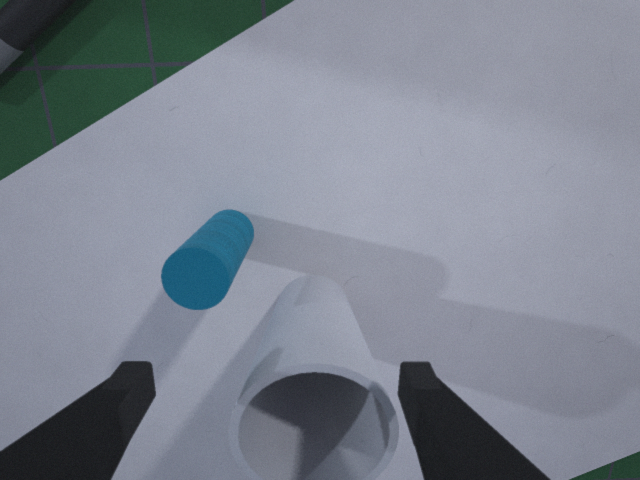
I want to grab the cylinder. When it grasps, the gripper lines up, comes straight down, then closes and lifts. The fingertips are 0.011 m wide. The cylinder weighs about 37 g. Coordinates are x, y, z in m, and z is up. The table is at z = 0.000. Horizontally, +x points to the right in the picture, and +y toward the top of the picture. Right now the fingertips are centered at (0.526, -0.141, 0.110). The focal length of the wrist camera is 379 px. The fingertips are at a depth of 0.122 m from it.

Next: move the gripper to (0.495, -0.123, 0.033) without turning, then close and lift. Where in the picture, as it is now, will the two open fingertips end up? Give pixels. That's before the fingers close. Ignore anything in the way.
(148, 249) and (305, 251)

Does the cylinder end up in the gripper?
Yes.
